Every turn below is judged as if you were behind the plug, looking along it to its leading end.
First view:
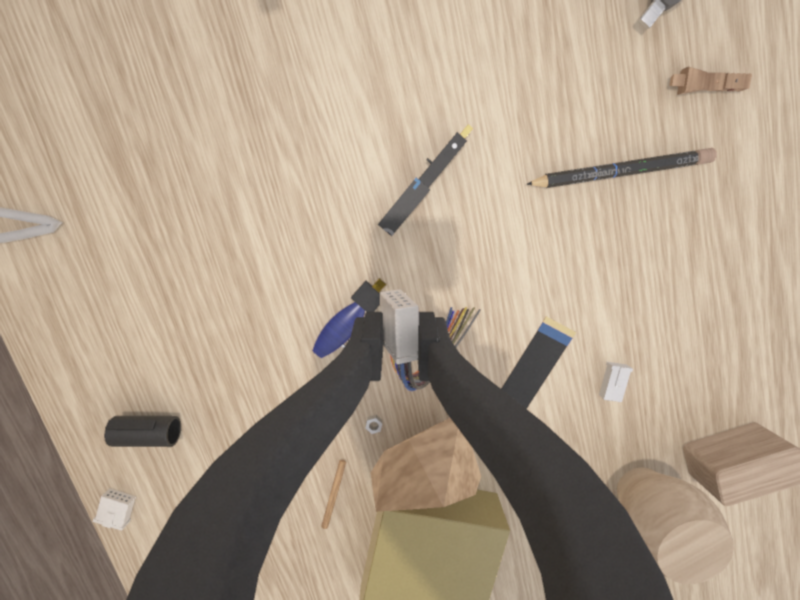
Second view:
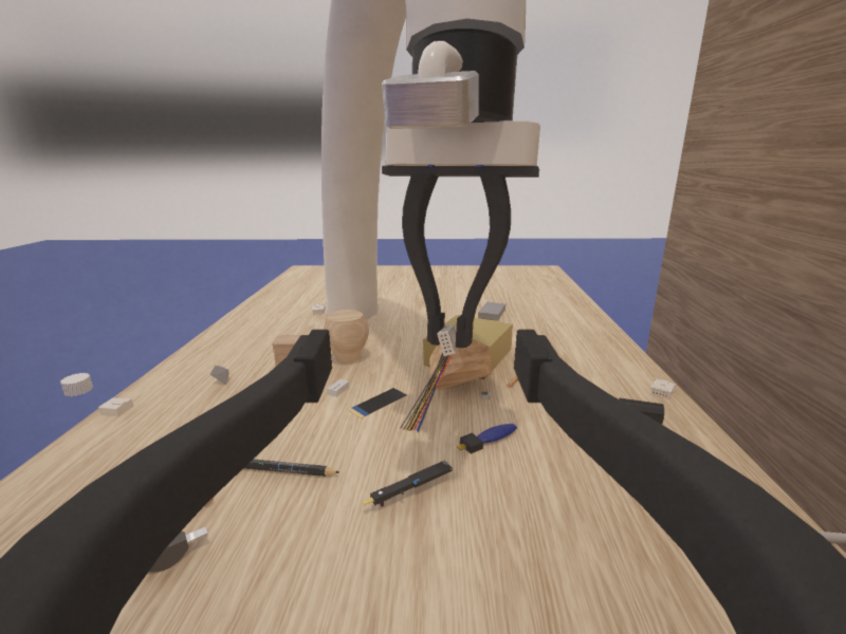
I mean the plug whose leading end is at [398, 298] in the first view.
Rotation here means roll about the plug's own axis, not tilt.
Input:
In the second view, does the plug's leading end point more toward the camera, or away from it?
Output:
toward
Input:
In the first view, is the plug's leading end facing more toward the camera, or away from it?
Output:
toward
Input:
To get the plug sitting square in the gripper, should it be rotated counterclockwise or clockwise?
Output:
counterclockwise
